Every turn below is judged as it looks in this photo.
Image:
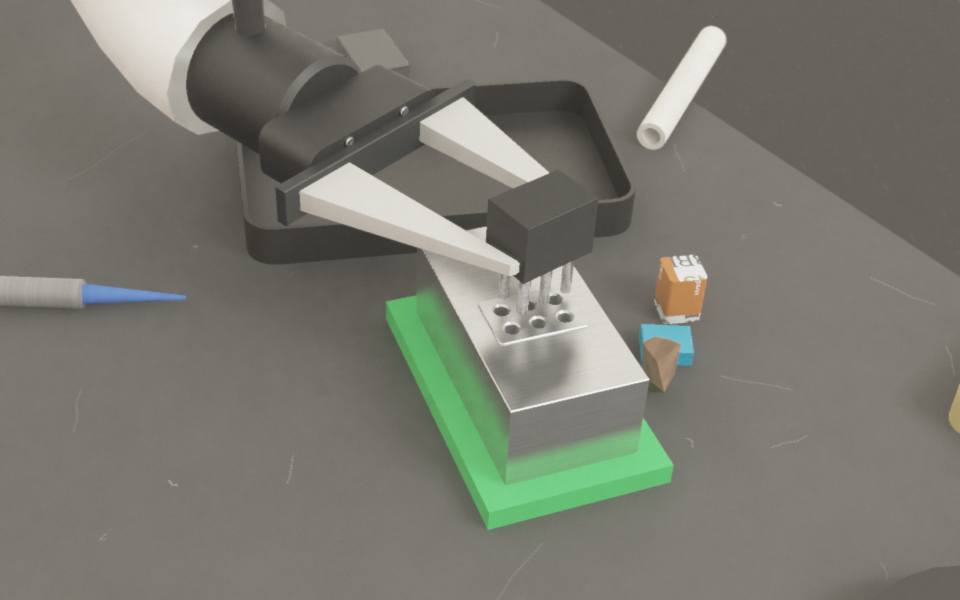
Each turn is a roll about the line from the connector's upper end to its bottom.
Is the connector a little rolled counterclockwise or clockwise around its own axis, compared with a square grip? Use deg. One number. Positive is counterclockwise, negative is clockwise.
-10.5
